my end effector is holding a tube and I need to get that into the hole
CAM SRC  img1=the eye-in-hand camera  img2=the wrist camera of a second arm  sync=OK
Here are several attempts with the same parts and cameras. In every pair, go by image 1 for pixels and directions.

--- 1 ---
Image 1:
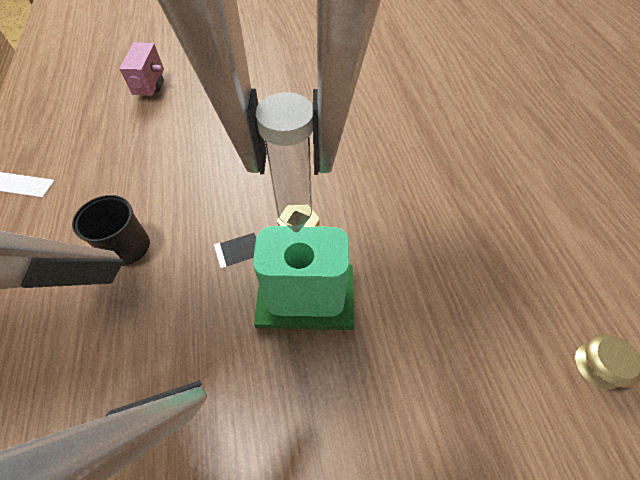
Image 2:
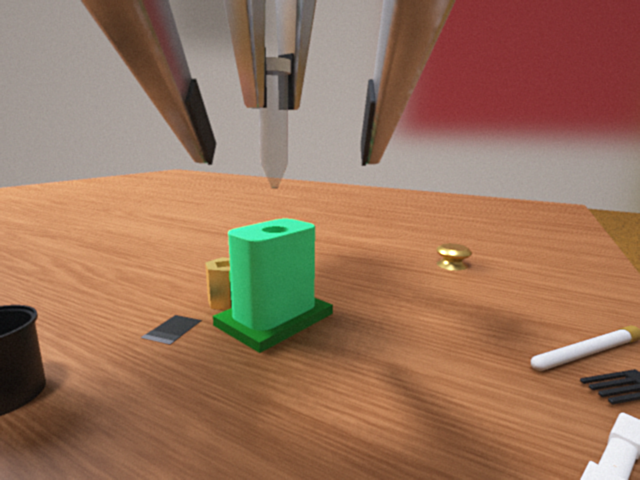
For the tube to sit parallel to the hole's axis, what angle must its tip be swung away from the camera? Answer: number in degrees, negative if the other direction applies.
0
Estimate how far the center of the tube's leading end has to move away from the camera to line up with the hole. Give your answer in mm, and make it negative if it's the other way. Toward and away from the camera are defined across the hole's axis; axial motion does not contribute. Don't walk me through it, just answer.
0.0
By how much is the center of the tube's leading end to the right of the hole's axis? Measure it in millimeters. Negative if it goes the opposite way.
0.0
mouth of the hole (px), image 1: (299, 255)
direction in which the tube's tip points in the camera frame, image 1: [0.00, 0.52, 0.85]

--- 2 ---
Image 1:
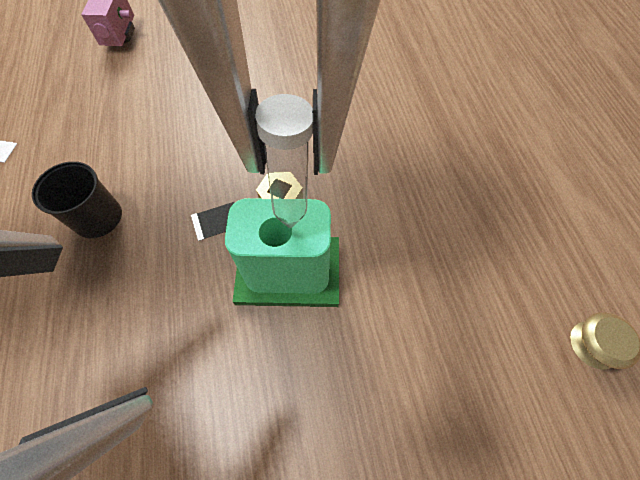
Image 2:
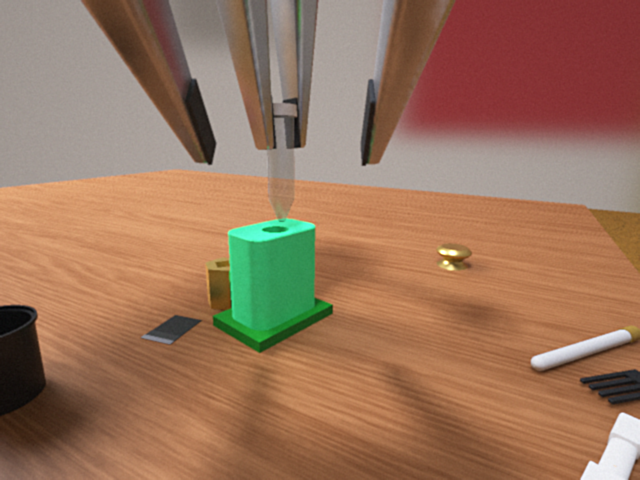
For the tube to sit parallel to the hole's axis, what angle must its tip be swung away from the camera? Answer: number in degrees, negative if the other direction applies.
2
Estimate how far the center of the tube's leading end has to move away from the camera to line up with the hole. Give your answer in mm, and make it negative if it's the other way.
-0.7
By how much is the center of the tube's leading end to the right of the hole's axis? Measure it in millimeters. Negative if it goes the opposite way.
8.6
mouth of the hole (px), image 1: (275, 231)
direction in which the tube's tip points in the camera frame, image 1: [-0.05, 0.47, 0.88]
